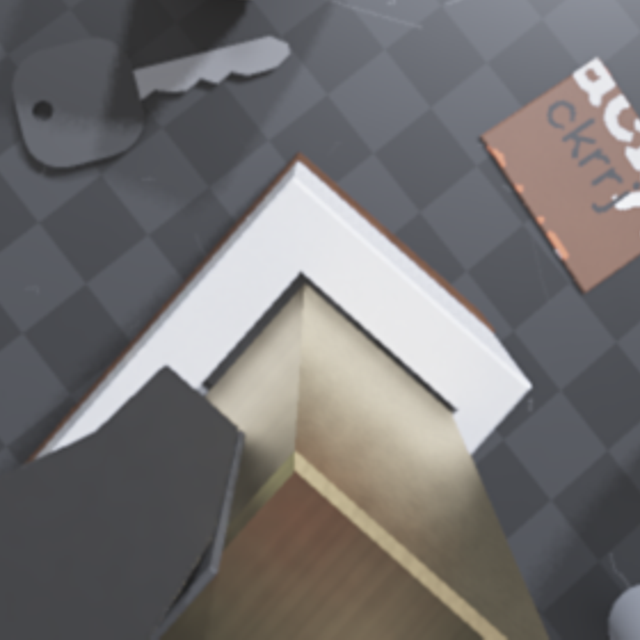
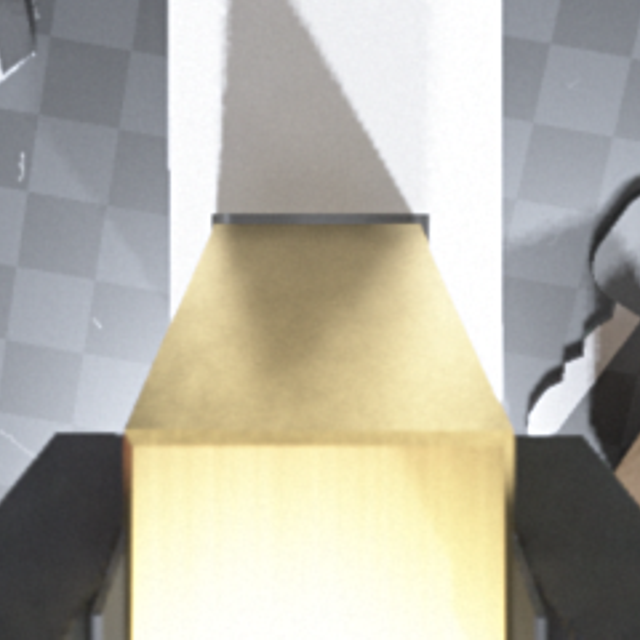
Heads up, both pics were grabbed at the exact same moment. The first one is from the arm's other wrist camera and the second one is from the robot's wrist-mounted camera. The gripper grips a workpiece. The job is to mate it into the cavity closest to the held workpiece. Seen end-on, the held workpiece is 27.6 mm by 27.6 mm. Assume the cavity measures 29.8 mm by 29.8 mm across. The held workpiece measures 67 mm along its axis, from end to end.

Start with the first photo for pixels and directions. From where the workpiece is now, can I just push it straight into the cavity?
Yes. It's lined up and straight, so slide it straight in.
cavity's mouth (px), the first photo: (310, 418)
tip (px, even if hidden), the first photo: (313, 420)
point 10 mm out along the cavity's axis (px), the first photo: (309, 443)
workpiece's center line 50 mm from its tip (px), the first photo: (311, 601)
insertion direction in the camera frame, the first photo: [0.01, -0.01, 1.00]
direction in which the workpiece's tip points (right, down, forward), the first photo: [0.01, 0.00, 1.00]
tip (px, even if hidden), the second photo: (316, 324)
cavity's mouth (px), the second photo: (320, 323)
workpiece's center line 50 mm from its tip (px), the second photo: (317, 510)
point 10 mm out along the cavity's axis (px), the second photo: (321, 348)
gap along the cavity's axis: 0.2 mm
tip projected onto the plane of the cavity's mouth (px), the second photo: (316, 324)
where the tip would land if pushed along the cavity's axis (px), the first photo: (313, 420)
